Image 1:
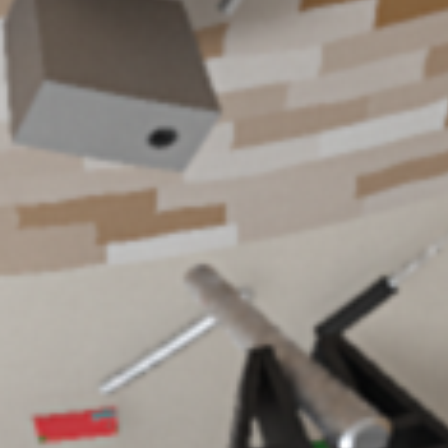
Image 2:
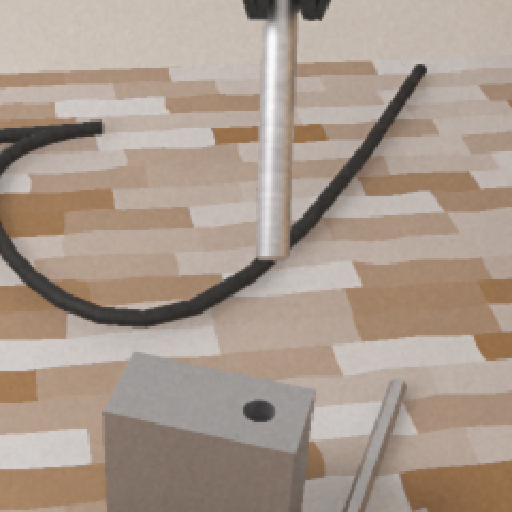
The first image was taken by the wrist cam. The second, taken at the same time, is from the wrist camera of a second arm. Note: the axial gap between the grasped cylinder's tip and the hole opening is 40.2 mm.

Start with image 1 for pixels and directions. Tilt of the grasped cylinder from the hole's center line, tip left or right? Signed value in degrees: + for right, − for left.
-11

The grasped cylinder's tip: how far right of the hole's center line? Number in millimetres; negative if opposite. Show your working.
Tip at (199, 278), hole at (162, 138)
Gap along the axis ≈ 40.2 mm
Pushed straight in, it lands at (162, 141)
Its miss has a component of 1.0 px left
Scale that way ≈ 4.58 px/mm
Offset = 1.0 / 4.58 = 0.2 mm
So: -0.2

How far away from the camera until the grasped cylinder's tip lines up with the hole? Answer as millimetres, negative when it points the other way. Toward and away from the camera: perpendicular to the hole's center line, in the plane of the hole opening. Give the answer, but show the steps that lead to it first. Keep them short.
Image 1: tip at (199, 278), hole at (162, 138)
Image 2: tip at (272, 260), hole at (259, 411)
Let g be the gap along the axis, d the offset away from image 1's camera, and s the offset to the right in image 1
s ≈ -0.2 mm
In image 1 it looks 30.0 mm out along the axis: 0.73 g + 0.68 d = 30.0
In image 2 it looks 28.5 mm out along the axis: 0.73 g - 0.63 d + 0.27 s = 28.5
Solving: g = 40.1 mm, d = 1.1 mm
So: -1.1

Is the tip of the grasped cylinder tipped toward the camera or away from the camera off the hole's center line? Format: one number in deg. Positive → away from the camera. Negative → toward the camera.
+34

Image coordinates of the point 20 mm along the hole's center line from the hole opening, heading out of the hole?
(179, 202)

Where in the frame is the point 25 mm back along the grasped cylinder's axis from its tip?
(239, 319)

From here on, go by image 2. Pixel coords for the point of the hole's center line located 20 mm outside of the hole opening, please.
(265, 338)

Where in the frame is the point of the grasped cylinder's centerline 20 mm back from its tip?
(275, 154)

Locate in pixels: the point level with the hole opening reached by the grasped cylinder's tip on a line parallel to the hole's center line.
(260, 414)

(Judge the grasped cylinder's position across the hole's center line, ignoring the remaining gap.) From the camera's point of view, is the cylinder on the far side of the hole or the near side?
The near side
